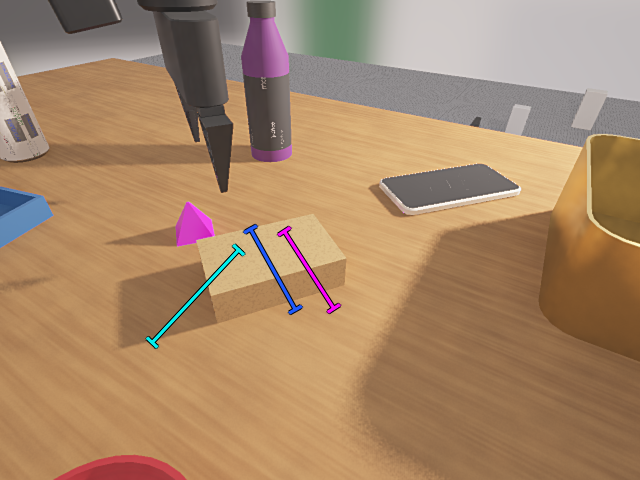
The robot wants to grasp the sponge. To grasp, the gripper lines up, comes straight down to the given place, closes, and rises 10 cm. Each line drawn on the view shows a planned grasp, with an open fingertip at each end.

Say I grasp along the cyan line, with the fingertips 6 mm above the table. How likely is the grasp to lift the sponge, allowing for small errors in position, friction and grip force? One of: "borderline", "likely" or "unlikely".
unlikely
